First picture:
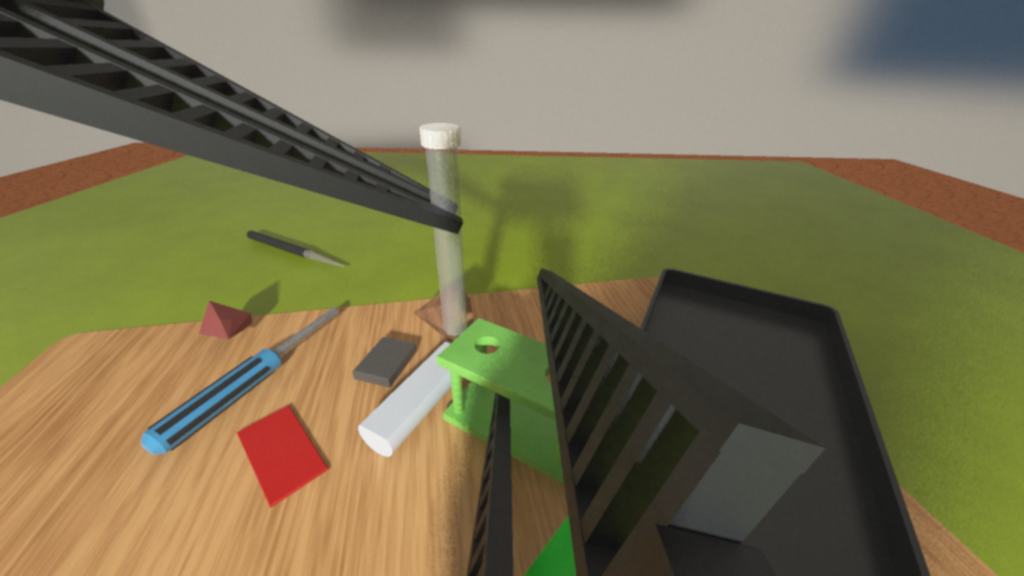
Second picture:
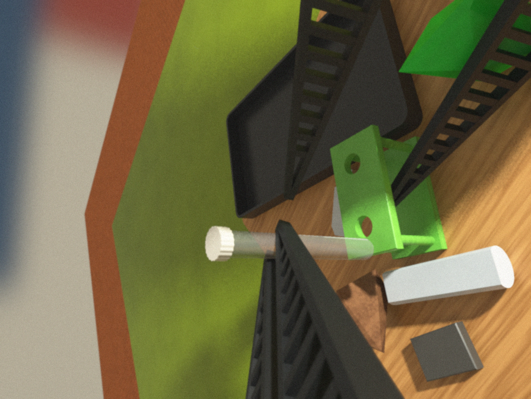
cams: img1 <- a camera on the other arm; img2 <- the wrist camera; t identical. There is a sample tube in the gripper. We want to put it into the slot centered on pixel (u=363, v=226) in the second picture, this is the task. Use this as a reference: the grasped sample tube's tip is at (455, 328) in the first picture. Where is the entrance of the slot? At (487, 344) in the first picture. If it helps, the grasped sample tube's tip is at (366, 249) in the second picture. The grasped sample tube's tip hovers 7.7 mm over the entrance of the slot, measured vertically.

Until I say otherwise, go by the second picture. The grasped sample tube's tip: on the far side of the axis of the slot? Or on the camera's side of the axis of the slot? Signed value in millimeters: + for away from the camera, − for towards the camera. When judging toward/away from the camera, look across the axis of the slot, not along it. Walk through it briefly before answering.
The second picture: tip at (366, 249), slot at (363, 226)
The first picture: tip at (455, 328), slot at (487, 344)
Let g be the gap along the axis, d the offset away from the second picture's camera, and s the offset downward in the second picture
s ≈ 11.4 mm
In the second picture it looks -1.6 mm out along the axis: 0.66 g + 0.75 d - 0.03 s = -1.6
In the first picture it looks -13.9 mm across the axis (right is positive): 0.74 d - 0.67 s = -13.9
Solving: g = 7.7 mm, d = -8.5 mm
=> -8.5
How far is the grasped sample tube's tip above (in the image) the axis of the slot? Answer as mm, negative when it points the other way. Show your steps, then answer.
Tip at (366, 249), slot at (363, 226)
Gap along the axis ≈ 7.7 mm
Pushed straight in, it lands at (376, 249)
Its miss has a component of 22.3 px down in the image
Scale that way ≈ 1.96 px/mm
Offset = 22.3 / 1.96 = 11.4 mm
=> -11.4
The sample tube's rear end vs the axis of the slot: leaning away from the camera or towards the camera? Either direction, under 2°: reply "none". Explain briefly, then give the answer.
If it were straight, the sample tube would be seen about 41° from end-on
It's seen about 40° from end-on
Its rear end leans 41 - 40 = 1° towards the camera, so its tip points away from the camera
=> none
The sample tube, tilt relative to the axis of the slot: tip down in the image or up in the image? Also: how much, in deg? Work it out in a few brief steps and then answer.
Tip at (366, 249)
50 mm back along its center line: (286, 246)
If it were straight, that would be at (285, 249)
The difference has a component of 2.9 px up in the image
At about 2.41 px/mm, that's 2.9 / 2.41 = 1.2 mm
Its rear end leans asin(1.2 / 50) = 1° that way, so its tip points down in the image
=> down, 1°
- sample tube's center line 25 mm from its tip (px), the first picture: (451, 282)
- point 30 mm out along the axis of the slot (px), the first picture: (486, 289)
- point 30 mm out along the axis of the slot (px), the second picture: (320, 224)
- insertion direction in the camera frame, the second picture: [0.82, 0.08, 0.56]
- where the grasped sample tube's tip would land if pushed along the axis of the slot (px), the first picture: (456, 342)
